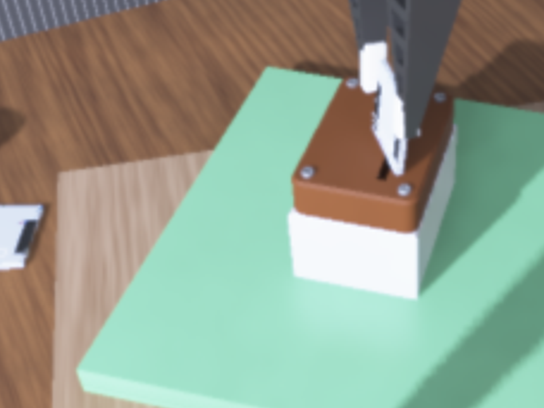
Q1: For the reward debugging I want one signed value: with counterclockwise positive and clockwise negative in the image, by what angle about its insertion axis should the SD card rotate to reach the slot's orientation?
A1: -35.8°

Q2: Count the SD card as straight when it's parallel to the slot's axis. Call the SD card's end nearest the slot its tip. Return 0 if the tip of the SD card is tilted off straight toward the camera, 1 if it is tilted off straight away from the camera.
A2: 1

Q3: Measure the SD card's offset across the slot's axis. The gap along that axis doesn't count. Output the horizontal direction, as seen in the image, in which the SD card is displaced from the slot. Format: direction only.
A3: left

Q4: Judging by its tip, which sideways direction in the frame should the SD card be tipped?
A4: Right

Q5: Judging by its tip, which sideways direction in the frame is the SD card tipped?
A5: Left

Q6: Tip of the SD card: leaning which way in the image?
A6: Left
